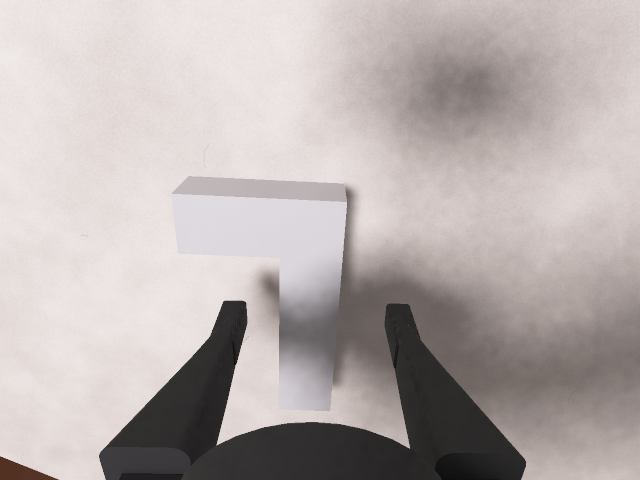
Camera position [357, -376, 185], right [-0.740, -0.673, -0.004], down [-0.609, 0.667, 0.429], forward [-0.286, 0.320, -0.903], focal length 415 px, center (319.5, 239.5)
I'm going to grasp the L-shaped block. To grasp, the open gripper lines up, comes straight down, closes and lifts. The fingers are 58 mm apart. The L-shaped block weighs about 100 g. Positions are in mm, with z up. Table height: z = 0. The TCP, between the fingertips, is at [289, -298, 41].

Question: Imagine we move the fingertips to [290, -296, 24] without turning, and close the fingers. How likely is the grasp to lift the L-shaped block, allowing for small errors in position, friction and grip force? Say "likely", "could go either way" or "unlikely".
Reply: could go either way
